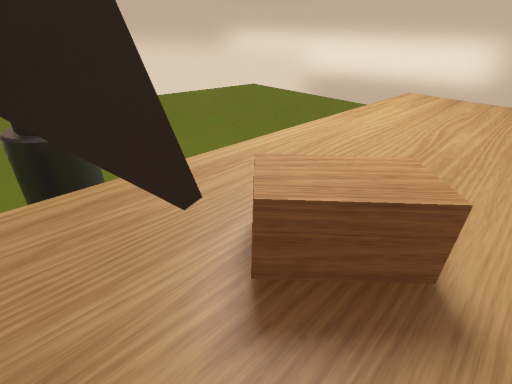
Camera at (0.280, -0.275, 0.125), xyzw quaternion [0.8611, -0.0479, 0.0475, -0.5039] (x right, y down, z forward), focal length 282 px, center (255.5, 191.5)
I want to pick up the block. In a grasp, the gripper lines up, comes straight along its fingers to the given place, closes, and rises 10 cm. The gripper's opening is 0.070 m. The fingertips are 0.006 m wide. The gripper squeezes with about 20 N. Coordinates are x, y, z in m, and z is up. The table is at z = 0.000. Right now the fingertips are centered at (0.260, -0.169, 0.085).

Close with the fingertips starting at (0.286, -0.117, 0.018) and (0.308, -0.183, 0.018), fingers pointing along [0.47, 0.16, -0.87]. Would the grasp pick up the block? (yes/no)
no
